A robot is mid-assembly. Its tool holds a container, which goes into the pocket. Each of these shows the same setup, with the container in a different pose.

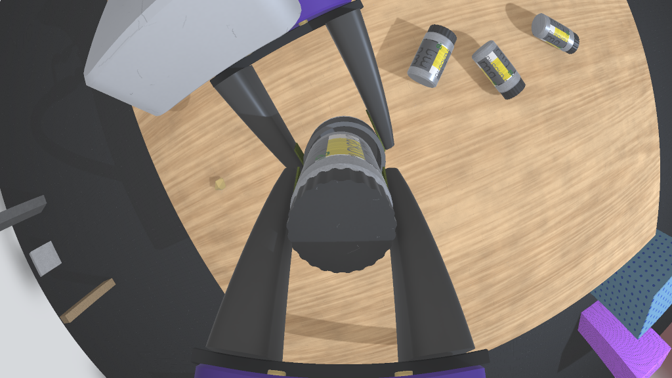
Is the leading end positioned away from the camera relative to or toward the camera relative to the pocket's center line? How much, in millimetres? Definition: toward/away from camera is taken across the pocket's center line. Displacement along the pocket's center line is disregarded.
0.2 mm toward
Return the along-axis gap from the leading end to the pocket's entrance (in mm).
3.0

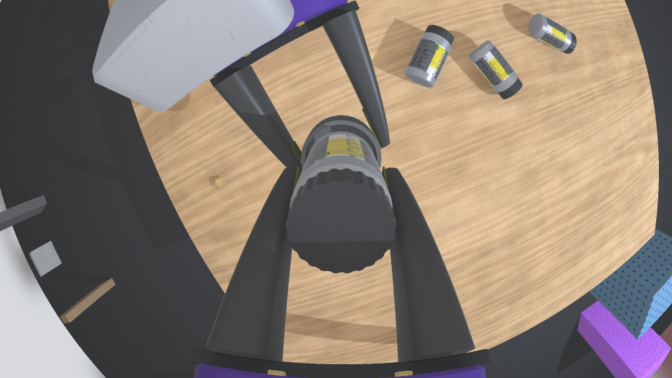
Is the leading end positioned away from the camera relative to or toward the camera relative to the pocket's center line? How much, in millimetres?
0.0 mm
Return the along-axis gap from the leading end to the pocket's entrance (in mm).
7.2

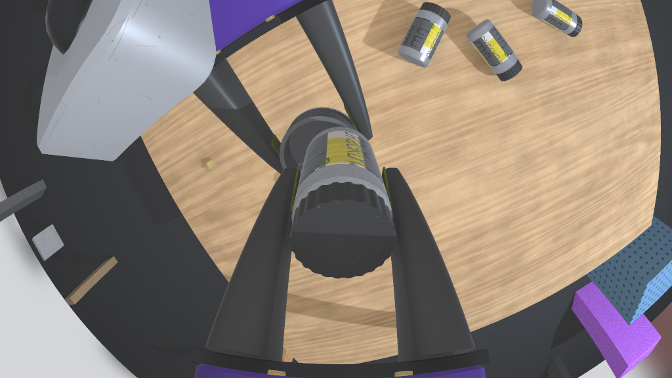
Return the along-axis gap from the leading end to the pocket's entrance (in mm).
2.4

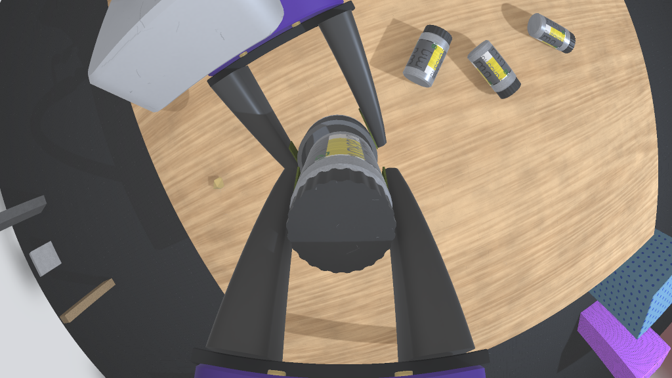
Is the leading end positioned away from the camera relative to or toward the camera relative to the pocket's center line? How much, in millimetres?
0.1 mm away
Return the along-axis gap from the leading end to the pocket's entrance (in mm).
7.6

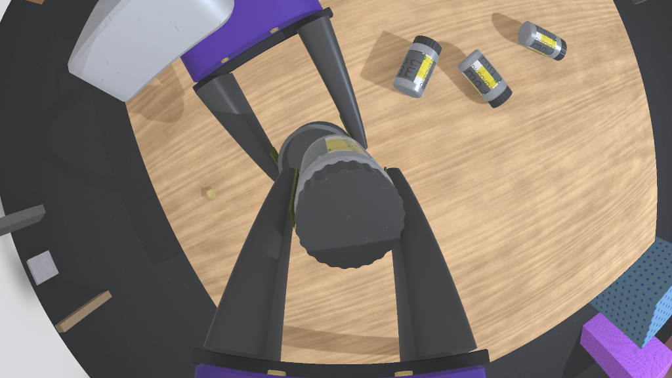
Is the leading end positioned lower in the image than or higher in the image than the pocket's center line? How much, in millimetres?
0.2 mm higher
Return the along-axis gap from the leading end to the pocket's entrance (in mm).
6.5

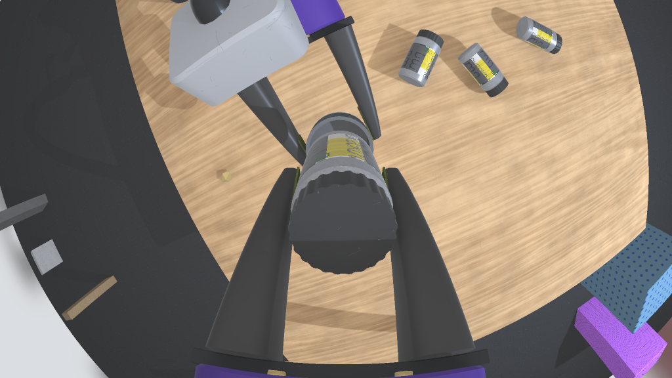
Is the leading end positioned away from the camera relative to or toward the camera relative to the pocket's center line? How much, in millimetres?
3.0 mm toward
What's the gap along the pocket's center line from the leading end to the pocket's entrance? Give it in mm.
Hard to tell at this size: probably 31 to 53 mm. A closer look would settle it.

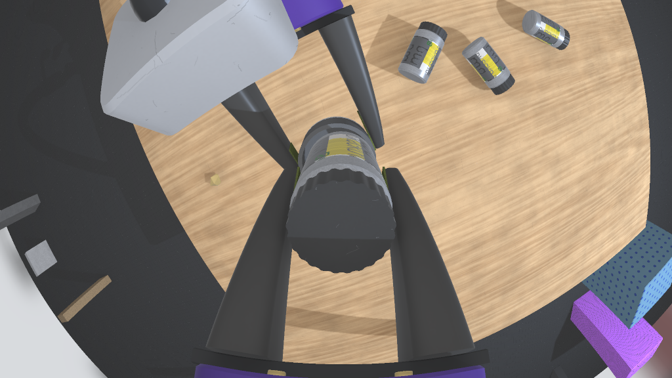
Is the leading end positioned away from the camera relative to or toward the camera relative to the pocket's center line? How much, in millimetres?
2.9 mm toward
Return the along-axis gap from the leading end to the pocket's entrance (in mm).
11.7

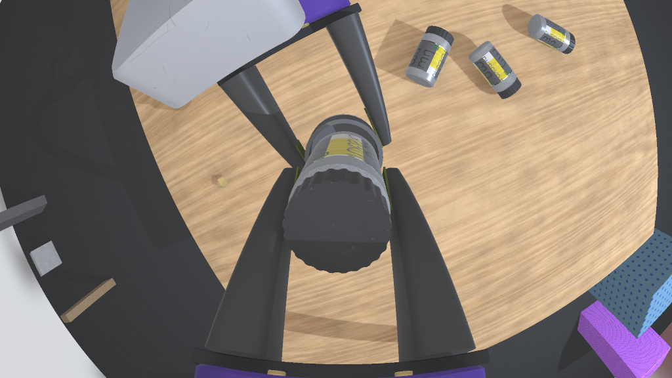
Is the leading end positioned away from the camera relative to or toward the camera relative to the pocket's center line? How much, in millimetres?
0.1 mm toward
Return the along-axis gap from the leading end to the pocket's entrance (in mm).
12.1
